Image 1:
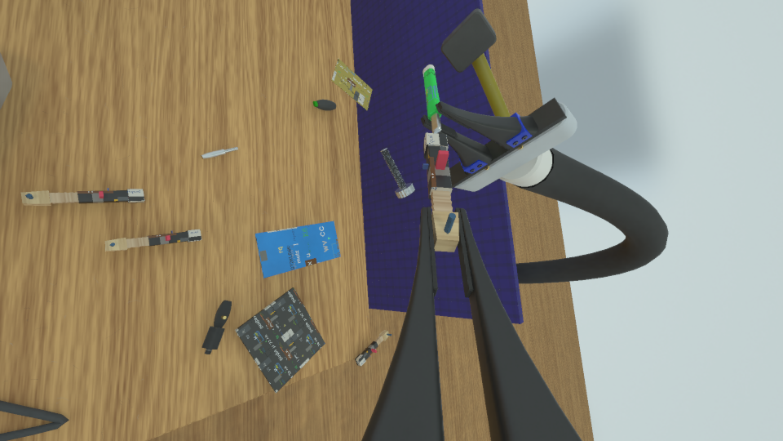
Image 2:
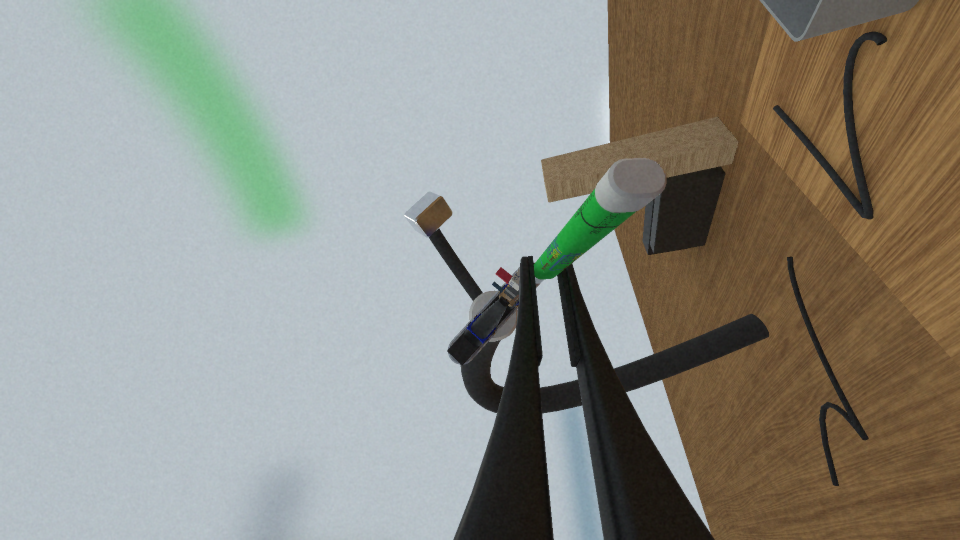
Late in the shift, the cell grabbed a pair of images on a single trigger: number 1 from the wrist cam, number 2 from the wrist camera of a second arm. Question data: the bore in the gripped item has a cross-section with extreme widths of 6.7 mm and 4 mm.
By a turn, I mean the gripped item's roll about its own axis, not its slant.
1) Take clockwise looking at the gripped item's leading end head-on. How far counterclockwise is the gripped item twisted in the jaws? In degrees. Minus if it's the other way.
3.0
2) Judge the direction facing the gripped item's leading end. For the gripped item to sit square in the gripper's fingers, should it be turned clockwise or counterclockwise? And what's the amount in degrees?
Clockwise, 3.0 deg
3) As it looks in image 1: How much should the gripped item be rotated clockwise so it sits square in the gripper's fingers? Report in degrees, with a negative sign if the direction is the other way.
-3.0
